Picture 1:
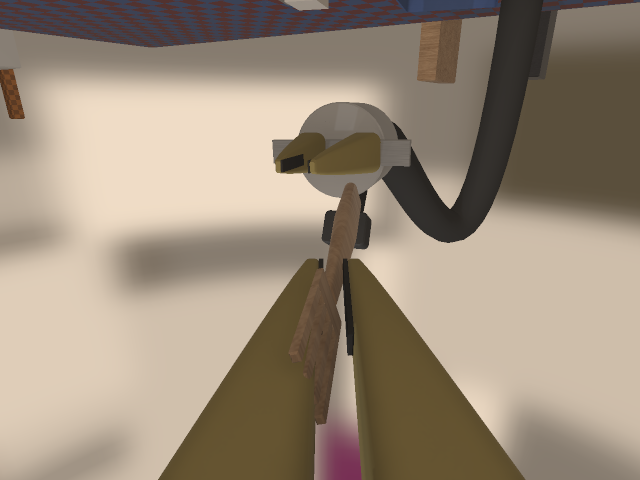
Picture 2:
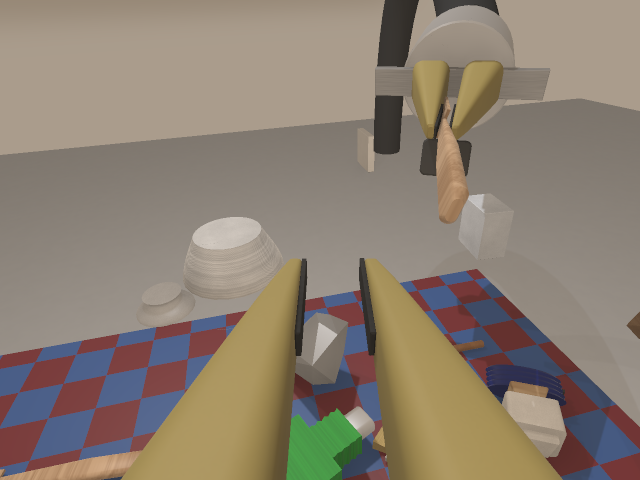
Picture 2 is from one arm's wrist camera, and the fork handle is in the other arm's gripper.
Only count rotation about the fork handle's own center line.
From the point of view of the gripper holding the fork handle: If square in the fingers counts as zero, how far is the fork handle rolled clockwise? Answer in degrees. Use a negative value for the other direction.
-17
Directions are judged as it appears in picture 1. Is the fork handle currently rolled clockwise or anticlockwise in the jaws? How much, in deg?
anticlockwise, 17°
